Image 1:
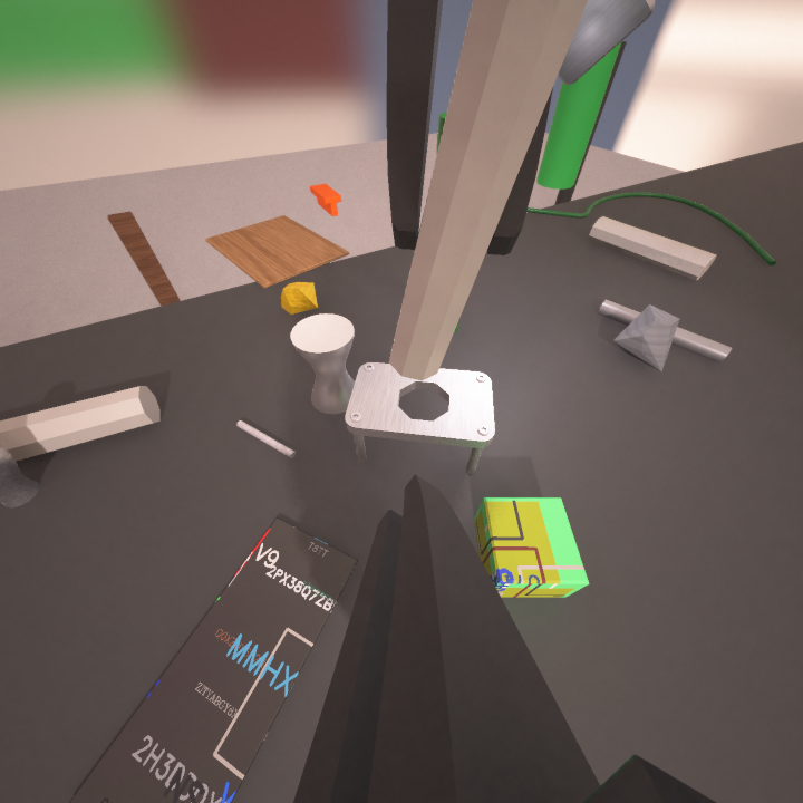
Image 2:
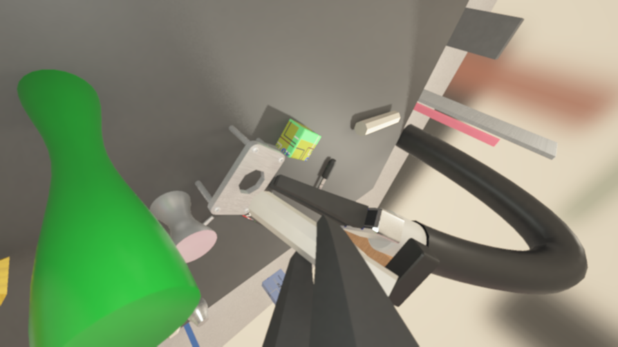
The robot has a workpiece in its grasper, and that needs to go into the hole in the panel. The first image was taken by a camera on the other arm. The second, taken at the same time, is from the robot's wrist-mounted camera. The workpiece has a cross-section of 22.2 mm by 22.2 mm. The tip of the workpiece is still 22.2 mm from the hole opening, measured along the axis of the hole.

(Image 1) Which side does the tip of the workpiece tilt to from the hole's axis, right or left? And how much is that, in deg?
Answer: Left, 11°

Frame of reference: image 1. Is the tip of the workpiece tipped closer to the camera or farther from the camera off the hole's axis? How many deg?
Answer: Farther, 1°

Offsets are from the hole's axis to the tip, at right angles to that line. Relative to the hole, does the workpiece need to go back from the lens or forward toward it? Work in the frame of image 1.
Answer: Forward toward the lens, 4 mm.

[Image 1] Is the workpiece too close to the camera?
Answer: No.

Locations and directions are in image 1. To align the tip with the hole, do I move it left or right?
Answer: Right

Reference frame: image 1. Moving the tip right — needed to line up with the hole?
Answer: Yes
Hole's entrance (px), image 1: (423, 400)
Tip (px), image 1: (414, 361)
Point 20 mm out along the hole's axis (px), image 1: (426, 371)
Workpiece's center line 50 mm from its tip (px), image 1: (446, 257)
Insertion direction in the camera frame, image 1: [-0.01, 0.66, 0.76]
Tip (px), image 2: (260, 203)
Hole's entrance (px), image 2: (252, 182)
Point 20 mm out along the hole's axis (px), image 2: (265, 196)
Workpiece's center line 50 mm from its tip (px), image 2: (307, 236)
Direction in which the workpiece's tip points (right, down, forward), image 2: [-0.77, -0.41, 0.49]
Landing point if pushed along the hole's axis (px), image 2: (245, 187)
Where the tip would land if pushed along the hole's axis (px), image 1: (412, 393)
